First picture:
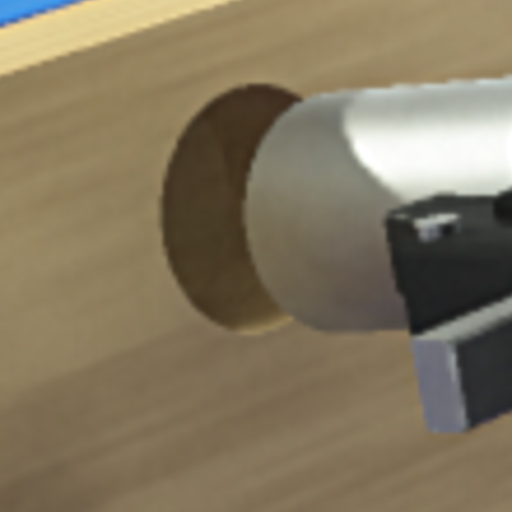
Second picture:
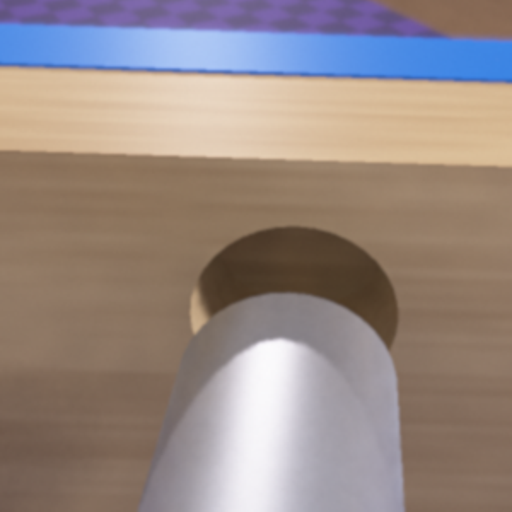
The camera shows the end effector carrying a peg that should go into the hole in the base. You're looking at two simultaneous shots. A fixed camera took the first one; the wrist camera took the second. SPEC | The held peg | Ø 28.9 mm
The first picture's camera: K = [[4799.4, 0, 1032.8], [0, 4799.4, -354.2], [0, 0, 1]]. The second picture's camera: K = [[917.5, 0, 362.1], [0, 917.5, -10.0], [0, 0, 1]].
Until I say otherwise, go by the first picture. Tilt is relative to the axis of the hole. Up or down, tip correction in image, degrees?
Up 3.4°

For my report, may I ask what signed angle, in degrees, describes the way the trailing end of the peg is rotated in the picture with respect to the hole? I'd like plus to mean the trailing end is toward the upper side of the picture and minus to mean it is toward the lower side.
+3.4°
